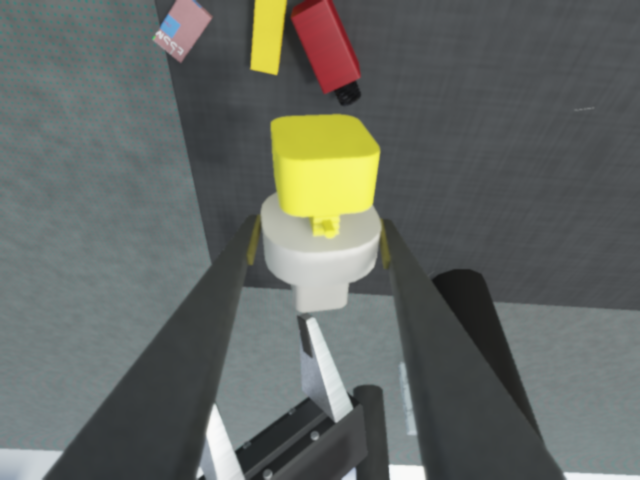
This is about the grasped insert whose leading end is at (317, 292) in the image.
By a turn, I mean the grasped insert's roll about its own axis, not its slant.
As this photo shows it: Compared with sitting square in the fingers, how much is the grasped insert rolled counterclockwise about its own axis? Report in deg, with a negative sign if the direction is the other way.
+11
